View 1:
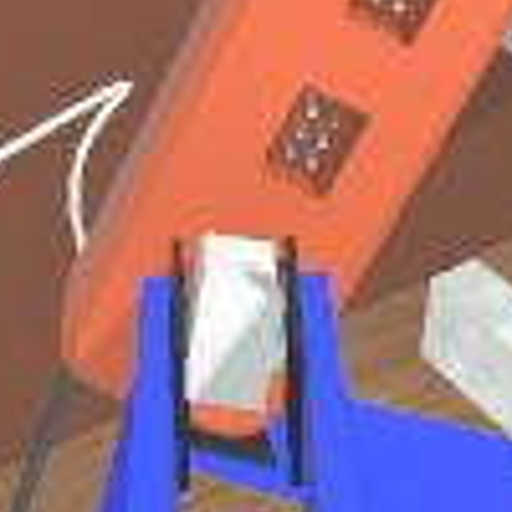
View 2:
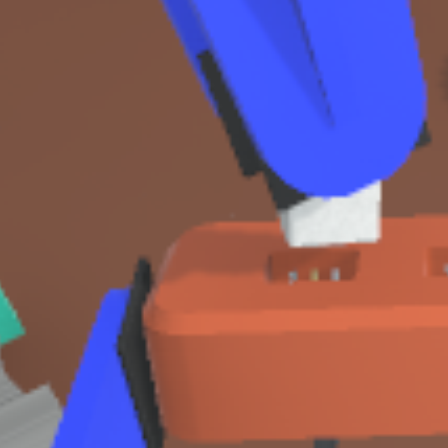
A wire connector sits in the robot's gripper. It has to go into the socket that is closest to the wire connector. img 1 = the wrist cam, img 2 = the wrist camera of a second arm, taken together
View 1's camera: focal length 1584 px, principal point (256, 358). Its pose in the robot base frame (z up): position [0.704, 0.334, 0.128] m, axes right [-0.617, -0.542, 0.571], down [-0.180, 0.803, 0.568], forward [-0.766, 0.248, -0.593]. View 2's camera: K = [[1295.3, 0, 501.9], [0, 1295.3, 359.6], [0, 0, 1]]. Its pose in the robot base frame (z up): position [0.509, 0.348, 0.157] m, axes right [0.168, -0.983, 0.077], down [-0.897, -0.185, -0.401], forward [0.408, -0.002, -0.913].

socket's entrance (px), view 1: (232, 289)
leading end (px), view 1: (229, 283)
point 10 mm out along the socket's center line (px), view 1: (234, 336)
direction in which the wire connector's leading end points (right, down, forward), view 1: [-0.03, -0.43, 0.90]
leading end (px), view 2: (329, 232)
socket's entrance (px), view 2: (311, 265)
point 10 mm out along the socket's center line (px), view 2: (303, 186)
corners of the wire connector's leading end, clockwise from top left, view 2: (278, 223), (366, 217), (380, 242), (289, 249)
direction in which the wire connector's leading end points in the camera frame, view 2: [-0.06, 0.87, 0.48]
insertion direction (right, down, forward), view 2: [0.02, 0.85, 0.52]
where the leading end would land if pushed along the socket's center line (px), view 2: (331, 259)
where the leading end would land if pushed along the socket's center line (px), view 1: (229, 268)
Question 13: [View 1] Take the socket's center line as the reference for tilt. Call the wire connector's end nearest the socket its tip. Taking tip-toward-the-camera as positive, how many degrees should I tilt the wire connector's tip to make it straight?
5 degrees
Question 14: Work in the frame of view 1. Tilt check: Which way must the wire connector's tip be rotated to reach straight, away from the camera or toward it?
The tip must be rotated 5° toward the camera.
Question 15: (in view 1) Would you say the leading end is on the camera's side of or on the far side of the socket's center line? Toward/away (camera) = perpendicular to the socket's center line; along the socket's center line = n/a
camera's side
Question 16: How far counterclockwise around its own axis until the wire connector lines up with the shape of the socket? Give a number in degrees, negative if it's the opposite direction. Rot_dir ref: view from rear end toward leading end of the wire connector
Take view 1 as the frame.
-16
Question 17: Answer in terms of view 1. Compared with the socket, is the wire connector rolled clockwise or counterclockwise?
counterclockwise
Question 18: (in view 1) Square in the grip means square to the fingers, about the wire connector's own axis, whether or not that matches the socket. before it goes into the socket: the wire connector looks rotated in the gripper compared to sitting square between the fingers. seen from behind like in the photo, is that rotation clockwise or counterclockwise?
clockwise
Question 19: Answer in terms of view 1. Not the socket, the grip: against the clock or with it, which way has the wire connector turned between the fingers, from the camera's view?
with
